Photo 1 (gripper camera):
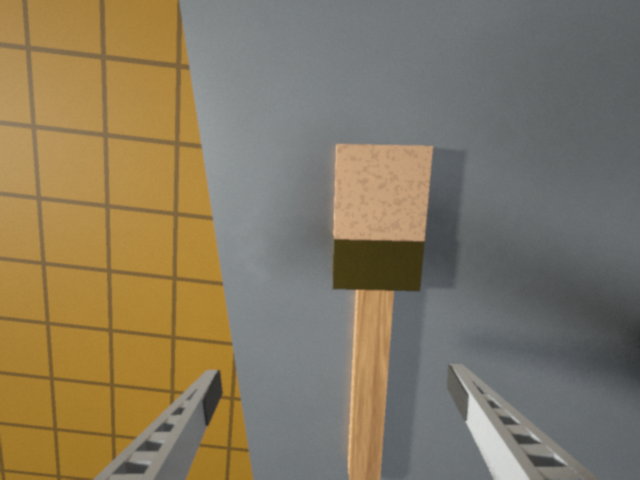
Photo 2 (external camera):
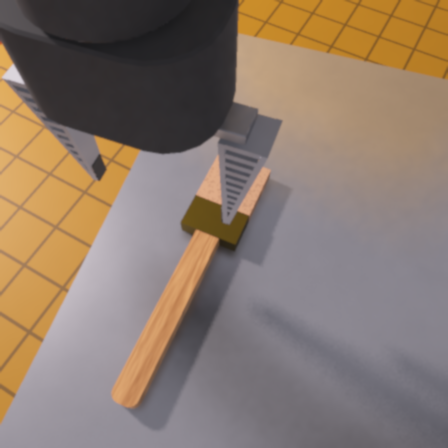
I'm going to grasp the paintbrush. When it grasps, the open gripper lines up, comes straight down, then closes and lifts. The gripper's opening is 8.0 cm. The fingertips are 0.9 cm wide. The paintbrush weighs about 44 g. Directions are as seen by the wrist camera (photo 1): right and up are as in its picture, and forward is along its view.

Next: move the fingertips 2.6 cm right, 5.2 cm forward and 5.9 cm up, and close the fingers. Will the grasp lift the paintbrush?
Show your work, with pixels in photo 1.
Open fingertips: (301, 224) and (460, 218)
Their height above the table: 0.5 cm
Way in: clear.
The fingers overlap it by 0.7 cm from their tips.
Width at the pads: 4.4 cm
Once gripped, the pads press on it head-on.
Weight: about 44 g
Center of mass: (373, 298), 4.1 cm horizontally from the middle of where it's gripped
The pads can hold that.
Answer: Yes

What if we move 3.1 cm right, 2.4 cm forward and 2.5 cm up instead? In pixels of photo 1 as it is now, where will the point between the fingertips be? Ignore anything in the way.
(405, 297)
